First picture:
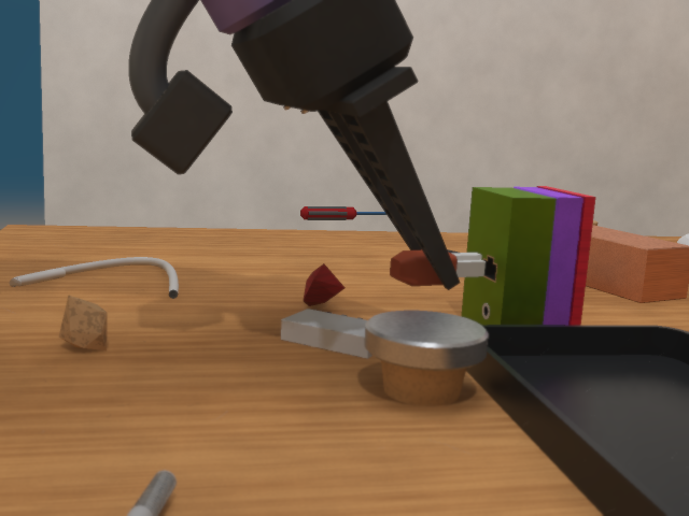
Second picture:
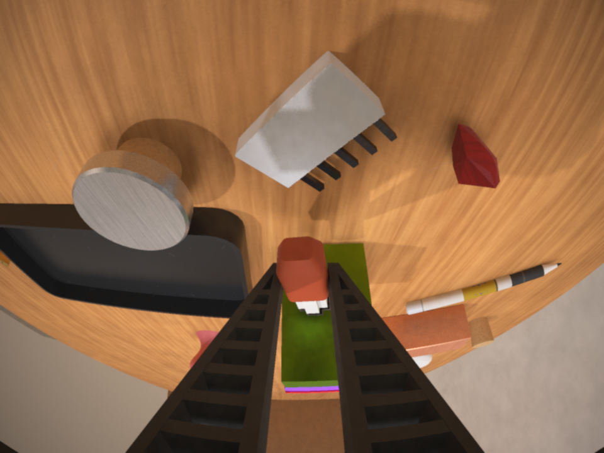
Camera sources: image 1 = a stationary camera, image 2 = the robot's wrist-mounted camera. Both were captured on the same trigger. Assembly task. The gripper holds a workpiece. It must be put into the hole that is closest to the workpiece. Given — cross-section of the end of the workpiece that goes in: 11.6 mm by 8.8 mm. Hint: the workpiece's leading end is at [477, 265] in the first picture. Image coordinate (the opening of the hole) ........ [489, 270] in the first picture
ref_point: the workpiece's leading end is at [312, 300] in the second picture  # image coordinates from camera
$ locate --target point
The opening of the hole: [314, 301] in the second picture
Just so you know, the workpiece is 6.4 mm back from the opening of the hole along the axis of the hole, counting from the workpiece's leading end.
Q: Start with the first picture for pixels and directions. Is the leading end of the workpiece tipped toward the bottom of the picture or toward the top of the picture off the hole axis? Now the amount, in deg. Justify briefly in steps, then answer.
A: Leading end at [477, 265]
30 mm back along its center line: [417, 268]
If it were straight, that would be at [414, 266]
The difference has a component of 1.7 px toward the bottom of the picture
At about 2.34 px/mm, that's 1.7 / 2.34 = 0.7 mm
Its rear end leans asin(0.7 / 30) = 1° that way, so its leading end points toward the top of the picture
=> Up, 1°

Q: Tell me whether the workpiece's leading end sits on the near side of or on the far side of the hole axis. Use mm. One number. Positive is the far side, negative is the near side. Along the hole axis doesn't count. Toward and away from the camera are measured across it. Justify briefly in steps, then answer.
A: The first picture: leading end at [477, 265], hole at [489, 270]
The second picture: leading end at [312, 300], hole at [314, 301]
Let g be the gap along the axis, d the offset away from the first picture's camera, and s the offset downward in the first picture
s ≈ -2.0 mm
In the first picture it looks 5.1 mm out along the axis: 0.89 g + 0.46 d = 5.1
In the second picture it looks -0.8 mm across the axis (right is positive): 0.96 d - 0.27 s = -0.8
Solving: g = 6.5 mm, d = -1.4 mm
=> -1.4

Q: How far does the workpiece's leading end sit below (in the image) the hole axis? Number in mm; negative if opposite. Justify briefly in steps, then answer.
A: Leading end at [477, 265], hole at [489, 270]
Gap along the axis ≈ 6.4 mm
Pushed straight in, it lands at [491, 265]
Its miss has a component of 4.5 px toward the top of the picture
Scale that way ≈ 2.25 px/mm
Offset = 4.5 / 2.25 = 2.0 mm
=> -2.0

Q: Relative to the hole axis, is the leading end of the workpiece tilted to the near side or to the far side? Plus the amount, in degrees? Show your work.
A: If it were straight, the workpiece would be seen about 64° from end-on
It's seen about 57° from end-on
Its rear end leans 64 - 57 = 7° to the near side, so its leading end points to the far side
=> Far side, 7°
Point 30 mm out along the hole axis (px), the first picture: [427, 270]
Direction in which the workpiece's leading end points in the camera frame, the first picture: [0.92, -0.03, 0.39]
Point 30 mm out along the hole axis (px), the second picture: [315, 268]
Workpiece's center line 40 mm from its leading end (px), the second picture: [297, 250]
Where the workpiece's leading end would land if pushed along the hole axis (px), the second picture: [312, 306]
